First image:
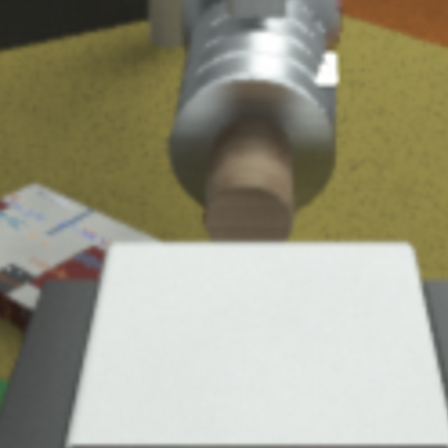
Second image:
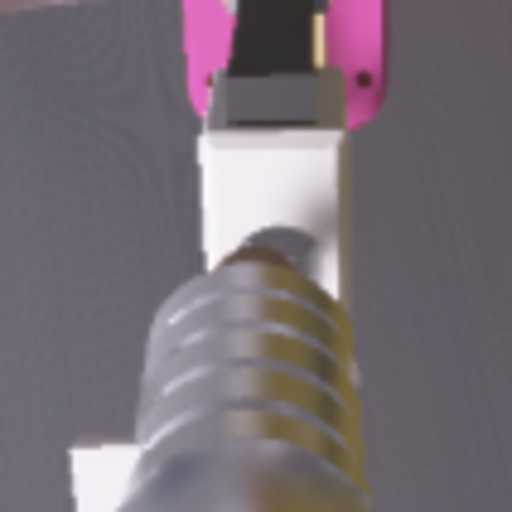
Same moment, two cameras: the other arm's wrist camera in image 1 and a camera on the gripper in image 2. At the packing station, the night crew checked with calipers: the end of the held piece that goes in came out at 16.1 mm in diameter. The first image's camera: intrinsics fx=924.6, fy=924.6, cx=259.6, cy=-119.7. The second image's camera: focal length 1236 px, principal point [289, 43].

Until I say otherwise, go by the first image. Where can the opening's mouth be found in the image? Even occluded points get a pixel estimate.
[276, 299]

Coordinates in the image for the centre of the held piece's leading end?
[247, 223]

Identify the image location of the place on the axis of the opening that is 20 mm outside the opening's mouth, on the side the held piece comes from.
[275, 215]

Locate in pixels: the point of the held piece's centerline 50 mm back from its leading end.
[256, 73]

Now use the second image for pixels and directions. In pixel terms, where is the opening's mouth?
[279, 268]

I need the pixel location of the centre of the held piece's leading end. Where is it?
[254, 283]

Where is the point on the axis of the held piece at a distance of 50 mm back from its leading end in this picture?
[248, 480]

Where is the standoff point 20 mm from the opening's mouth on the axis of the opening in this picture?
[277, 328]

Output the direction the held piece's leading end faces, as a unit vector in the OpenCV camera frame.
[-0.01, -0.36, 0.93]

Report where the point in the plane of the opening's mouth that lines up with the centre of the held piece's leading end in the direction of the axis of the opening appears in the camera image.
[257, 246]

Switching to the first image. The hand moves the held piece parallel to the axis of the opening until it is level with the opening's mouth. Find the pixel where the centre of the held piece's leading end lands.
[246, 281]

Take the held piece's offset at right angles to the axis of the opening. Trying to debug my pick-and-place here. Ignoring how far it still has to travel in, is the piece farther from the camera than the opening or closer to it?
Closer

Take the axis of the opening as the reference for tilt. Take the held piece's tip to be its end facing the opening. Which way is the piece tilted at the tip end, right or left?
Left

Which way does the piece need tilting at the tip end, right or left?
Right

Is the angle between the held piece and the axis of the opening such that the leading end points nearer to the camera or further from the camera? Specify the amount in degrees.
Nearer, 1.2°
